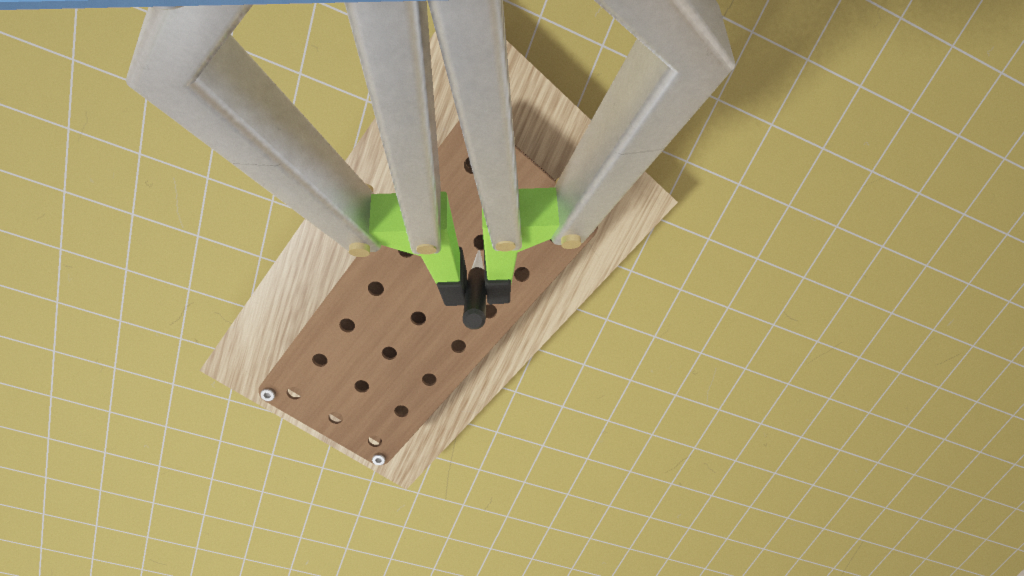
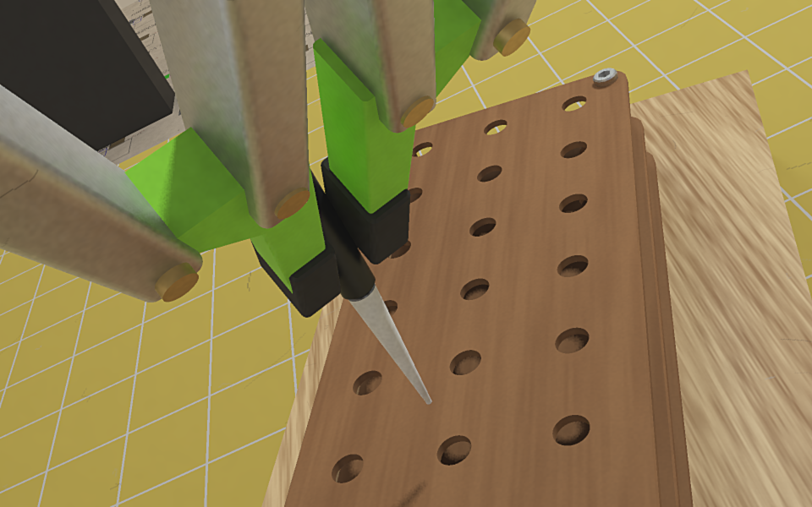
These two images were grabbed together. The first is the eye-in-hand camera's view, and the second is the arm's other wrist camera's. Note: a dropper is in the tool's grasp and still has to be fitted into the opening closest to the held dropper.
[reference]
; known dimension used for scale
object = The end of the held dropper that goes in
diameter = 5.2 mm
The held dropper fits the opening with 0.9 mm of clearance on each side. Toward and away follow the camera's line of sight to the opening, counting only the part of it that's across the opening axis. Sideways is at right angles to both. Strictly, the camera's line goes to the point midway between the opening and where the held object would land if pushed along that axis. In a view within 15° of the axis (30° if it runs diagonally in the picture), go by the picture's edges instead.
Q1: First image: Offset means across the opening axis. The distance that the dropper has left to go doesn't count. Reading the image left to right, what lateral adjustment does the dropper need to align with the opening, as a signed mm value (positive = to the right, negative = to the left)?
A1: +1 mm
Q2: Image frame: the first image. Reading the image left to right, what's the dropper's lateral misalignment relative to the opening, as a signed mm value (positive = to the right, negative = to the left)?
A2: -1 mm
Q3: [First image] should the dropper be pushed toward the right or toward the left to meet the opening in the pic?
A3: toward the right
